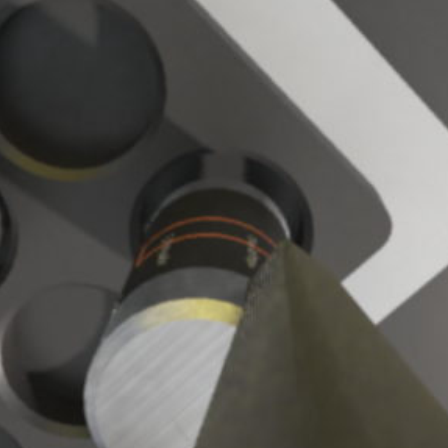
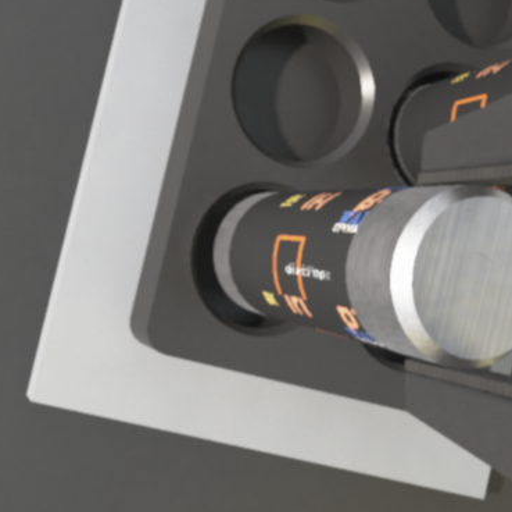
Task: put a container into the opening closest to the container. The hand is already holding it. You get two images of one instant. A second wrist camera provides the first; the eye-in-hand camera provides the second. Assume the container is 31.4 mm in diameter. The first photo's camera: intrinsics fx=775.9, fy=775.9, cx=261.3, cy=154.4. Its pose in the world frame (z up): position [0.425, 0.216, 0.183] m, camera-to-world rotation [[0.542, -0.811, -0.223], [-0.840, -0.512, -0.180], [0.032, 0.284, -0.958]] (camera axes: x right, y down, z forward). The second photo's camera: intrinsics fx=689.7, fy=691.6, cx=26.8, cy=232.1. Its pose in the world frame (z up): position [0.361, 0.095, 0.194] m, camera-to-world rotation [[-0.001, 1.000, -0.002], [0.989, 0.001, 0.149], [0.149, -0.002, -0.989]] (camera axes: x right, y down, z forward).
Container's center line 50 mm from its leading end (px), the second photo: (405,269)
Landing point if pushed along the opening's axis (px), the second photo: (263,252)
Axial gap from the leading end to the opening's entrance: 1 mm
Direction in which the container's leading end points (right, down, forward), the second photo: [-0.20, -0.03, 0.98]
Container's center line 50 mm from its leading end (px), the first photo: (204,351)

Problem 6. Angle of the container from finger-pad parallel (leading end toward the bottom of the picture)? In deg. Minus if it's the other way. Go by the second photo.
-2

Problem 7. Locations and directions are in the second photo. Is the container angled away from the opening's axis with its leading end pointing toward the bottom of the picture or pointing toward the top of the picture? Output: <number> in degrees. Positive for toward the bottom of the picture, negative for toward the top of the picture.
-2

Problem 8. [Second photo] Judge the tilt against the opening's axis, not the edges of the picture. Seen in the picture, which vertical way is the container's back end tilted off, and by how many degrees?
Down, 2°
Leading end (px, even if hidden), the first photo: (218,244)
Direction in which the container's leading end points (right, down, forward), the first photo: [-0.01, -0.23, 0.97]
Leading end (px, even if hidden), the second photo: (265,252)
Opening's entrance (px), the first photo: (221,235)
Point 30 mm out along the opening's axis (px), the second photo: (331,263)
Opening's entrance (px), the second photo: (264,259)
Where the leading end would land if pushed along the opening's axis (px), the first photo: (218,242)

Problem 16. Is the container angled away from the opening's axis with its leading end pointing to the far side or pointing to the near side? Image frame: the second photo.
Near side
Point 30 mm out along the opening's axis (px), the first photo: (218,297)

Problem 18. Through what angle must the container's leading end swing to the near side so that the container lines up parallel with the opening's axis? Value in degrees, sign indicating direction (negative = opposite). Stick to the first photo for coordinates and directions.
3

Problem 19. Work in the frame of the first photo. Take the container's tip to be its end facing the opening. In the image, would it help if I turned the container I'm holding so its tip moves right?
No

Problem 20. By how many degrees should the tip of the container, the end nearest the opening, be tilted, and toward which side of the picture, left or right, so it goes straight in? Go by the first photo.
2° to the left
